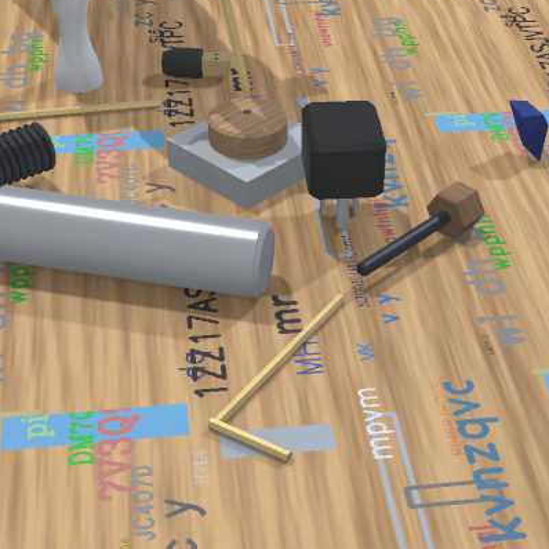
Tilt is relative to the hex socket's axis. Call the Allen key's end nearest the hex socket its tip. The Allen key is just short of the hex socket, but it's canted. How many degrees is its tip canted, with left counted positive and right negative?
-11.4°
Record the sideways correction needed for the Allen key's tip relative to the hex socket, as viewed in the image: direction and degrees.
Left, 11.4°
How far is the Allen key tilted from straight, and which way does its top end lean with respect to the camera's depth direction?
11.0 degrees, top end away from the camera
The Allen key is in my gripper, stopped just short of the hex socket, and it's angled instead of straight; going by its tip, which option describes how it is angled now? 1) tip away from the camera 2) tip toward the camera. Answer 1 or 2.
2
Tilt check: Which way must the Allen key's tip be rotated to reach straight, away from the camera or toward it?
The tip must be rotated 11.0° away from the camera.
